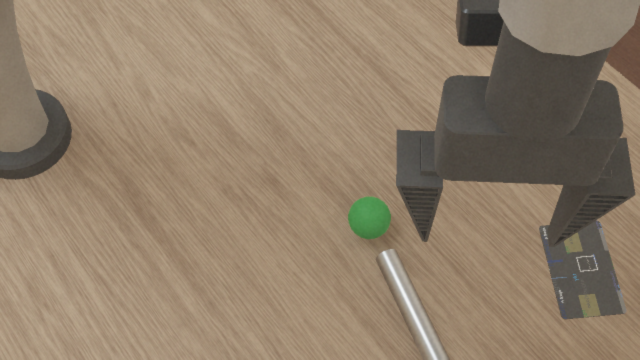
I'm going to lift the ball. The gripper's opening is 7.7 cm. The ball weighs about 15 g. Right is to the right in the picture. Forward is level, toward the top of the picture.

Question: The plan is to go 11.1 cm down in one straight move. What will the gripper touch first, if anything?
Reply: Nothing
